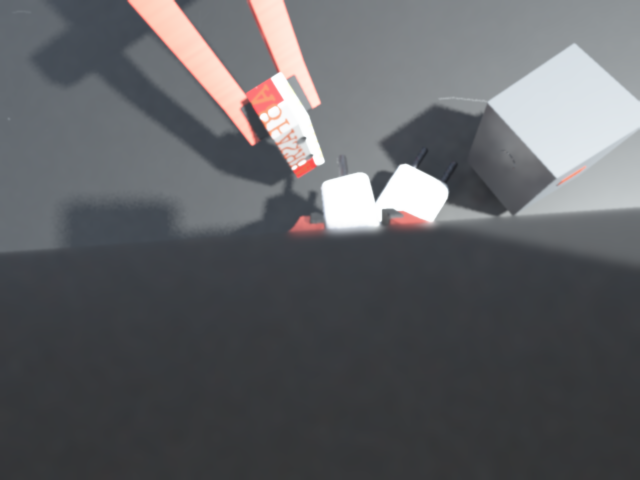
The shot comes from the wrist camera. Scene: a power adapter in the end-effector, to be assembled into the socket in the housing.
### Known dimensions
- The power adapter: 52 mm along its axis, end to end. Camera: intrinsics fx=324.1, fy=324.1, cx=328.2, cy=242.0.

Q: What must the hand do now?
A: Tilt the power adapter's back end 18 degrees right and 27 degrees away from the camera, pivoting on its leading end. Shift the power adapter 11.0 mm left and 11.5 mm towards the camera. Then push it straight in.
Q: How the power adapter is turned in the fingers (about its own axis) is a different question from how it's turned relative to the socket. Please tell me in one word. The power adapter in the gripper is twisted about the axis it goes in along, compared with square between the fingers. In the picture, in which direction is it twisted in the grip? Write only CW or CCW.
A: CCW
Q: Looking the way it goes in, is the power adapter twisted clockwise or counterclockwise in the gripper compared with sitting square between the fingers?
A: It's twisted counterclockwise in the gripper.
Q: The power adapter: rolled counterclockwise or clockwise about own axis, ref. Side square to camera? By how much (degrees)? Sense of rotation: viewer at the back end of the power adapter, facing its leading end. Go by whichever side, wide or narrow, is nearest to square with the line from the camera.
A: counterclockwise, 7 degrees
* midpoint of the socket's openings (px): [306, 149]
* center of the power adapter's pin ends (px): [346, 171]
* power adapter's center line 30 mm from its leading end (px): [353, 218]
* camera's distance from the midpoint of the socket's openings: 16.3 cm
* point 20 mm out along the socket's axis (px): [326, 183]
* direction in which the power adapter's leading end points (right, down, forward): [-0.08, -0.84, 0.54]
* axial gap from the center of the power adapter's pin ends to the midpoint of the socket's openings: 16.2 mm
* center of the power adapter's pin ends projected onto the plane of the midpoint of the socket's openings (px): [329, 145]
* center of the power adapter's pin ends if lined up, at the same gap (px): [322, 176]
